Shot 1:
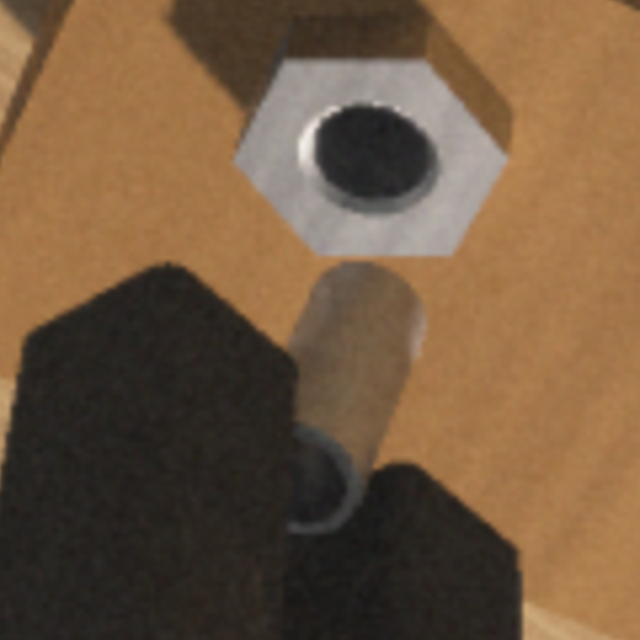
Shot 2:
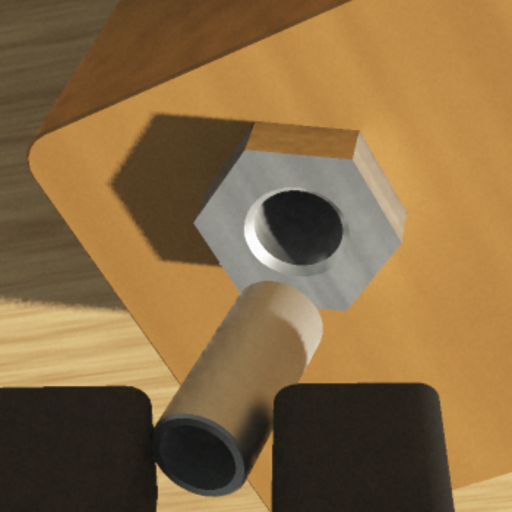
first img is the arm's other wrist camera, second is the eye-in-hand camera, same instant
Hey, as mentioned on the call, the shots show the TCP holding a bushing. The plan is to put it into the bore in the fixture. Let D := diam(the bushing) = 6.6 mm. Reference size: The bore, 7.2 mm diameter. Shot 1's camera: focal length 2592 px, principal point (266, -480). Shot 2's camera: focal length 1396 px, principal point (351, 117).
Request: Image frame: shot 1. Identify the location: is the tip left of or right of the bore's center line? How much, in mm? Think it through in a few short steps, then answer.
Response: Tip at (367, 313), bore at (368, 159)
Gap along the axis ≈ 13.3 mm
Pushed straight in, it lands at (396, 156)
Its miss has a component of 26.2 px right
Scale that way ≈ 16.87 px/mm
Offset = 26.2 / 16.87 = 1.6 mm
Answer: 1.6 mm right
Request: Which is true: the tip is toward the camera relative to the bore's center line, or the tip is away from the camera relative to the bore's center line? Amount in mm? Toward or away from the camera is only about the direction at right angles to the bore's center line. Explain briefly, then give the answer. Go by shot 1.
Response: Shot 1: tip at (367, 313), bore at (368, 159)
Shot 2: tip at (278, 320), bore at (297, 232)
Let g be the gap along the axis, d the offset away from shot 1's camera, and s the offset to the right in shot 1
s ≈ 1.6 mm
In shot 1 it looks 8.1 mm out along the axis: 0.65 g + 0.76 d - 0.01 s = 8.1
In shot 2 it looks 0.3 mm across the axis (right is positive): 0.83 d + 0.56 s = 0.3
Solving: g = 13.3 mm, d = -0.7 mm
Answer: 0.7 mm toward
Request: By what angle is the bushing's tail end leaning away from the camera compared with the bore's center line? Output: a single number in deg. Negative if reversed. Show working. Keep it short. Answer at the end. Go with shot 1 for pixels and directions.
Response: Tip at (367, 313)
10 mm back along its center line: (320, 424)
If it were straight, that would be at (342, 450)
The difference has a component of 18.2 px toward the camera
At about 14.27 px/mm, that's 18.2 / 14.27 = 1.3 mm
Its tail end leans asin(1.3 / 10) = 7° that way, so its tip points away from the camera
Answer: -7
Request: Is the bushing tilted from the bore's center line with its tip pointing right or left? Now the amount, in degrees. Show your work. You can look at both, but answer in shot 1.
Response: Tip at (367, 313)
10 mm back along its center line: (320, 424)
If it were straight, that would be at (342, 450)
The difference has a component of 26.6 px left
At about 19.53 px/mm, that's 26.6 / 19.53 = 1.4 mm
Its tail end leans asin(1.4 / 10) = 8° that way, so its tip points right
Answer: 8 degrees right
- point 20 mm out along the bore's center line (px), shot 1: (320, 406)
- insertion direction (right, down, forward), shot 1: [0.16, -0.43, 0.89]
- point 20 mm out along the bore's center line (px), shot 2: (252, 399)
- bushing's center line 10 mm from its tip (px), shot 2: (225, 410)
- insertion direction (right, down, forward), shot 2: [0.12, -0.48, 0.87]
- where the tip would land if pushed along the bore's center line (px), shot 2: (305, 217)
